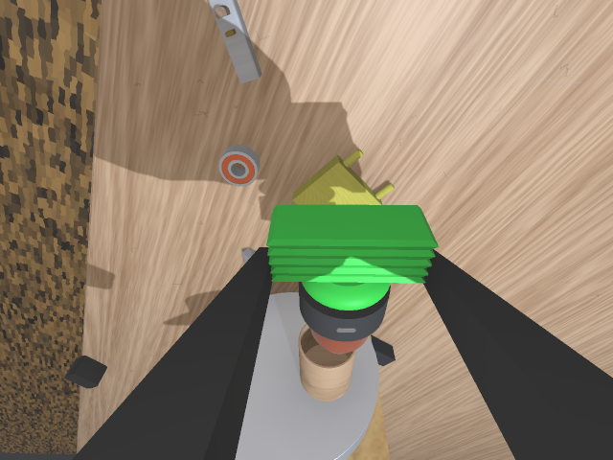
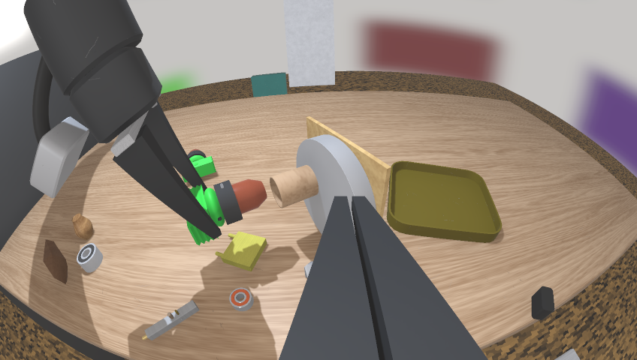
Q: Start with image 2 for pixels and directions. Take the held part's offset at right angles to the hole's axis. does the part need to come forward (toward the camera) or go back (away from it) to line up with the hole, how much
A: forward, 1.3 mm
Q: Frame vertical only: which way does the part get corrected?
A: Toward the bottom
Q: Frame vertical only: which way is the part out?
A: Toward the top
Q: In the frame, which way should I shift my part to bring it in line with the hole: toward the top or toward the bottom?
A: bottom
